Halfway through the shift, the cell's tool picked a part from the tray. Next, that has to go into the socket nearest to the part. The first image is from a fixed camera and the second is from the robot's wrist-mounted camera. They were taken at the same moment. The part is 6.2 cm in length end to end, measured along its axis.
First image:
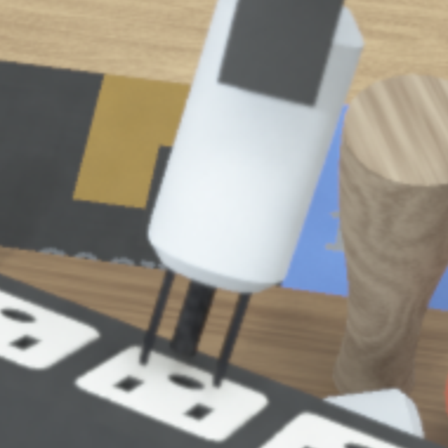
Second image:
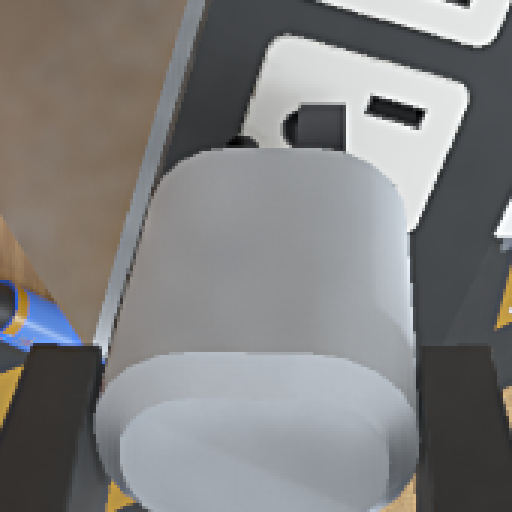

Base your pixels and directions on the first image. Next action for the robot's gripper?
Turn the part 18° clockwise, as seen from its rear end. Shift the part 0.0082 m towards the camera. Then guide it straight in.
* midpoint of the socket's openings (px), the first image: [174, 390]
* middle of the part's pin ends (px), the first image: [180, 362]
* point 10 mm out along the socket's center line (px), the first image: [190, 334]
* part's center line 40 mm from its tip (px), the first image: [254, 133]
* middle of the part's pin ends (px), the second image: [285, 148]
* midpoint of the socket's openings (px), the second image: [345, 140]
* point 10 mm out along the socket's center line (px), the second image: [347, 179]
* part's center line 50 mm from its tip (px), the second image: [261, 386]
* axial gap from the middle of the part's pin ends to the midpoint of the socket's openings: 0.0021 m
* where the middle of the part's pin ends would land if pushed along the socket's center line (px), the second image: [286, 140]
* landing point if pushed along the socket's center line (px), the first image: [177, 374]
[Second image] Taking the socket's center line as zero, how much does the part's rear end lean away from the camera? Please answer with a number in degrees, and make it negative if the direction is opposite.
-1
